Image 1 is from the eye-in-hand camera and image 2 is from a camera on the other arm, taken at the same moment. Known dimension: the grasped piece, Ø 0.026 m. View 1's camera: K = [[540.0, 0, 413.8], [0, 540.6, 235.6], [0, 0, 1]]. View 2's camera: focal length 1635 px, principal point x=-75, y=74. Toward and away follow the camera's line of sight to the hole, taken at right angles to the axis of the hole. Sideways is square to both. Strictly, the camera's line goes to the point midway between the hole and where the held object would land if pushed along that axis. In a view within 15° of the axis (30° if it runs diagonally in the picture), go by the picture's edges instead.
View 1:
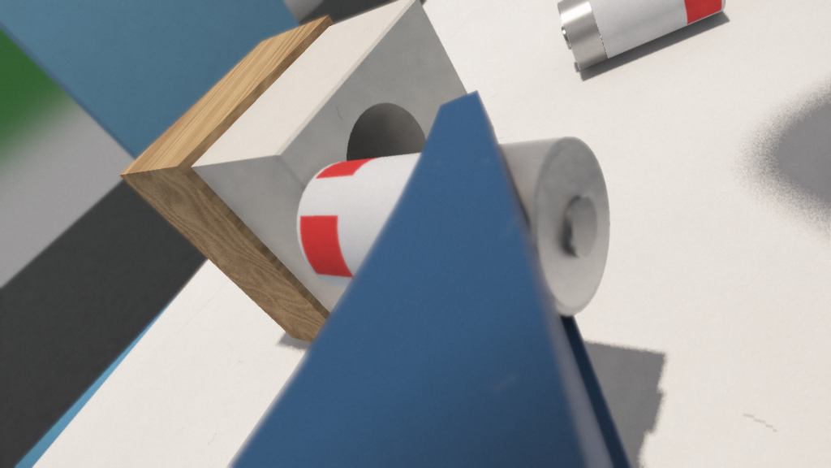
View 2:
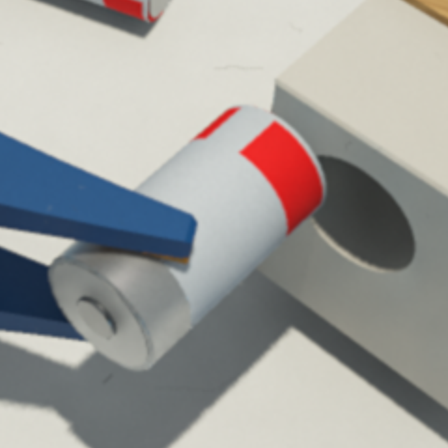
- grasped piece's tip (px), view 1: x=347, y=225
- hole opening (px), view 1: x=392, y=164
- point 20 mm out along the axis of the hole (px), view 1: x=464, y=157
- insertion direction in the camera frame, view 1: [-0.75, -0.02, 0.66]
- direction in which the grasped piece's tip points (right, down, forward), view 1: [-0.75, -0.02, 0.66]
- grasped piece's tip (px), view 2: x=272, y=158
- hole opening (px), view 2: x=353, y=214
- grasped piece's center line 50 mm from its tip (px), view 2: x=98, y=315
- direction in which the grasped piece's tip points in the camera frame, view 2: [0.72, -0.55, 0.42]
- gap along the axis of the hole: 0.02 cm
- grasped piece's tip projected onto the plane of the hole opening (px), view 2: x=273, y=157
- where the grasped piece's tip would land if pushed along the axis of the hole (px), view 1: x=347, y=225
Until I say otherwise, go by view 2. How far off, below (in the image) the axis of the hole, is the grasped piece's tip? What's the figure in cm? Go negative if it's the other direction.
-1.81
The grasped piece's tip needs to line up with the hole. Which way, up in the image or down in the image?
down
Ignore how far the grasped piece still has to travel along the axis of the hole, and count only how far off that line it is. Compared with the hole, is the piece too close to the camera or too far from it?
Too far
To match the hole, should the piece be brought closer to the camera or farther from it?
Closer
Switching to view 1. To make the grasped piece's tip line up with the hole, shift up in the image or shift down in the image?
up
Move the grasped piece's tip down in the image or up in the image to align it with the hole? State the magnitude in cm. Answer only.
up, 1.24 cm
